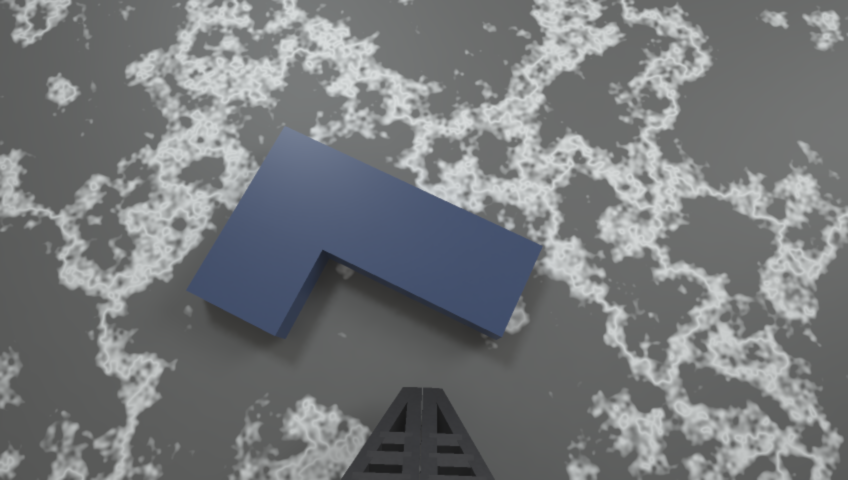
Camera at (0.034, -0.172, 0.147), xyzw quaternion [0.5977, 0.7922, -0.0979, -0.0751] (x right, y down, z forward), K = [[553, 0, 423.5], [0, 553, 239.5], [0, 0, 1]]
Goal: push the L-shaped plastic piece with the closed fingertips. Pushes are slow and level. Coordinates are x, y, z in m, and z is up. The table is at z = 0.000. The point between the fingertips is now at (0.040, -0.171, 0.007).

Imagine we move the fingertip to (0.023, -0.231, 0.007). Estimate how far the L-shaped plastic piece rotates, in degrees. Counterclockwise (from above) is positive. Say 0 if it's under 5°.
-34

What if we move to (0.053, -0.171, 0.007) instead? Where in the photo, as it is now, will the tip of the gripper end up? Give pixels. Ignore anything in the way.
(406, 459)
